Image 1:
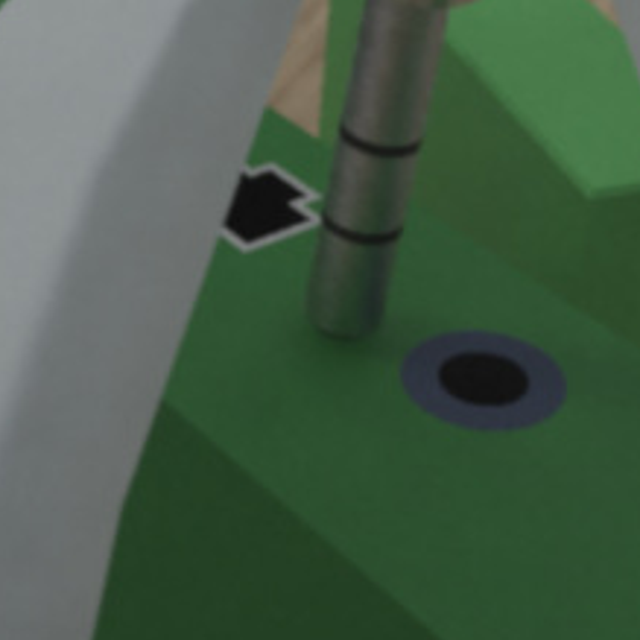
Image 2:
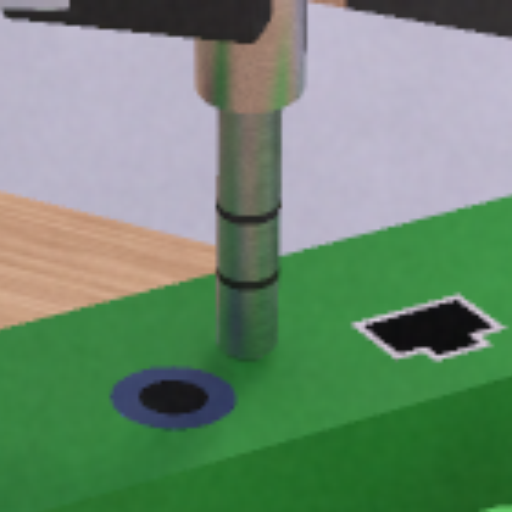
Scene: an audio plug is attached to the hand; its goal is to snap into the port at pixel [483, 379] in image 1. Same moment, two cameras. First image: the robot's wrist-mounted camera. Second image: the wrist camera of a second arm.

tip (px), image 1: (340, 322)
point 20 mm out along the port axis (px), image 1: (510, 142)
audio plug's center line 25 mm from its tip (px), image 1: (401, 35)
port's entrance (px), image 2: (173, 397)
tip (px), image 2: (246, 348)
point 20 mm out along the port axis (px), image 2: (177, 214)
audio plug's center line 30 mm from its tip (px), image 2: (250, 84)
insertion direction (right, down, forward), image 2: [-0.01, 0.77, 0.64]
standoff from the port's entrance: 0 mm
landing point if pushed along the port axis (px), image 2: (246, 351)
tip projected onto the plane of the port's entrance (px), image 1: (340, 326)
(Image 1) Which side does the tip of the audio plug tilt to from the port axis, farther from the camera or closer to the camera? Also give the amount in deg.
0°
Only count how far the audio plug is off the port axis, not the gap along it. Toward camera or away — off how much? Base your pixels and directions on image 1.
5 mm away from the camera.
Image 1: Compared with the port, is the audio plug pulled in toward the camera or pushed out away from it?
Pushed out
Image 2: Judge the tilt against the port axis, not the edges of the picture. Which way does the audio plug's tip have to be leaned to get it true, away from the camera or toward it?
Toward
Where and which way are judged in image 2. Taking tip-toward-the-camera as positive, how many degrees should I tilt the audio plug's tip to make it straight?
6 degrees
